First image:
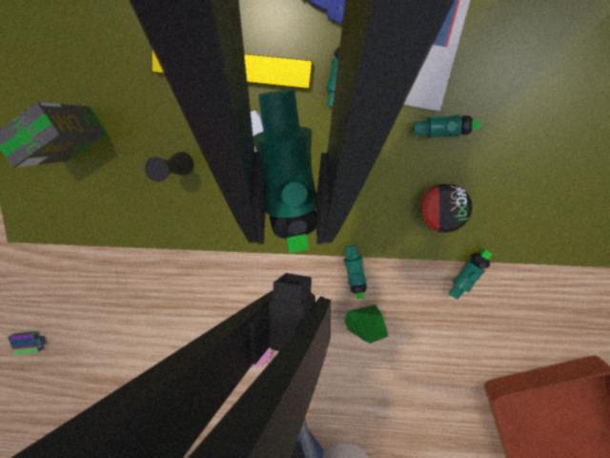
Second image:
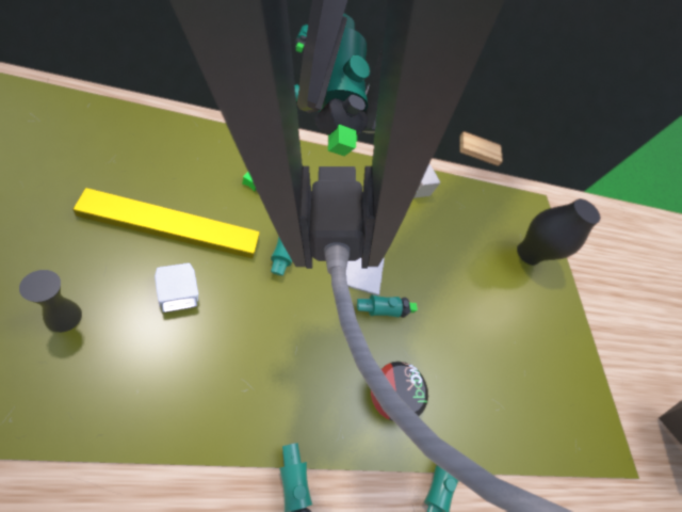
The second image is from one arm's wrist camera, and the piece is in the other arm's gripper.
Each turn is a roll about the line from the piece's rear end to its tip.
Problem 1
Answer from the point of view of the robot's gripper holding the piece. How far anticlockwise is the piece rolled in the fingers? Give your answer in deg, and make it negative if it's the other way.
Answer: 10
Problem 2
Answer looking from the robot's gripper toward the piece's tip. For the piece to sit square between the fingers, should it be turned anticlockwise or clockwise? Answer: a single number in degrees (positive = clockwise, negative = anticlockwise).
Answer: 10
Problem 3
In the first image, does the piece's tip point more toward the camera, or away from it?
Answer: away
